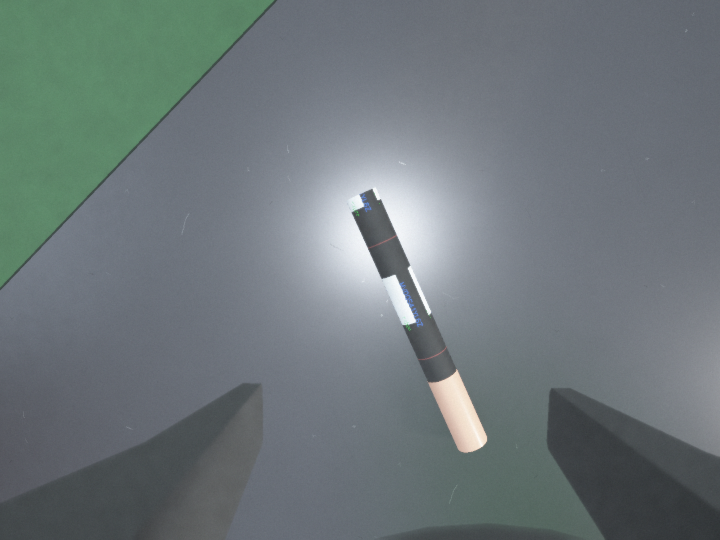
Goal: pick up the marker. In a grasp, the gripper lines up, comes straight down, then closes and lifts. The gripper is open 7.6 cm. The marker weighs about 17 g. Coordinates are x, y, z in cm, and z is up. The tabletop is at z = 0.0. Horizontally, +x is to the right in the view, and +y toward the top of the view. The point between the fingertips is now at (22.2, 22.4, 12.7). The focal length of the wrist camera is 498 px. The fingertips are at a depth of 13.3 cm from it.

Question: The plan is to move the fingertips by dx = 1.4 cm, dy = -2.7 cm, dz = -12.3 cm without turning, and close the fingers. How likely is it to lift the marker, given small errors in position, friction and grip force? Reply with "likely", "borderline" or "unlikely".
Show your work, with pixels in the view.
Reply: Open fingertips: (340, 367) and (487, 369)
Their height above the table: 0.4 cm
Way in: clear.
The fingers overlap it by 1.2 cm from their tips.
Width at the pads: 2.2 cm
Once gripped, the pads press on it head-on.
Weight: about 17 g
Center of mass: (418, 322), 2.8 cm horizontally from the middle of where it's gripped
The pads can hold that.
Answer: likely
